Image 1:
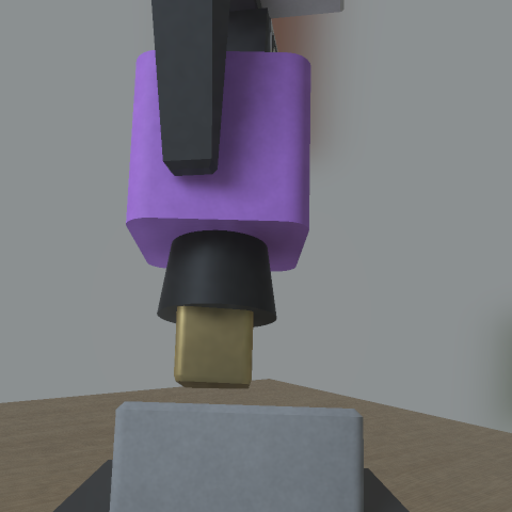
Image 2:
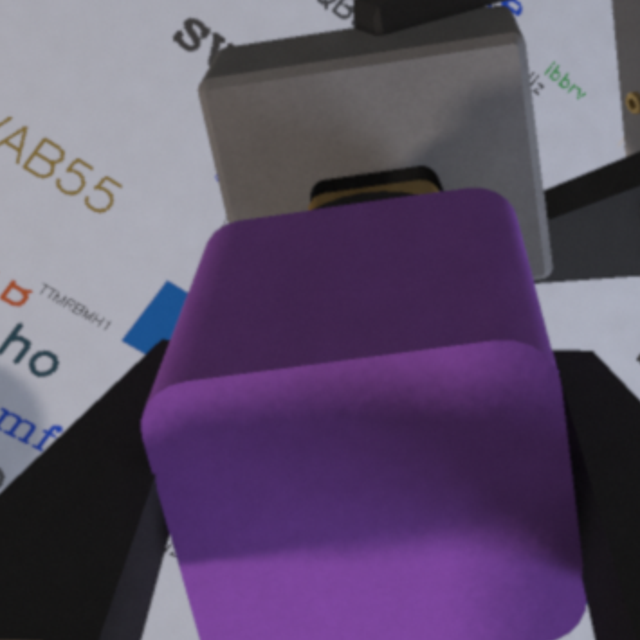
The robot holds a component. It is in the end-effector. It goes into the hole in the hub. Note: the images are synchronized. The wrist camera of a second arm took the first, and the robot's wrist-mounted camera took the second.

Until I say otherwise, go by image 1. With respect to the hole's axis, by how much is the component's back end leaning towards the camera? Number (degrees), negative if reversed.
0
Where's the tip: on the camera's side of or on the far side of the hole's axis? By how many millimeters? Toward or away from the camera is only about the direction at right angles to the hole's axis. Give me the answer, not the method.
0.0 mm
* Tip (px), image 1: (214, 385)
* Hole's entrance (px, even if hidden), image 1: (213, 407)
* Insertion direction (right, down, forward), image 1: [-0.03, 0.98, -0.17]
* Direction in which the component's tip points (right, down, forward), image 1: [-0.03, 0.98, -0.17]
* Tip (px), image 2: (378, 229)
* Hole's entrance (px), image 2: (379, 217)
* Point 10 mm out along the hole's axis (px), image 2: (378, 245)
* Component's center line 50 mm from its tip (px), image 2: (373, 425)
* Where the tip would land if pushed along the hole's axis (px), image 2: (379, 217)
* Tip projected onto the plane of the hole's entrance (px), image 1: (213, 407)
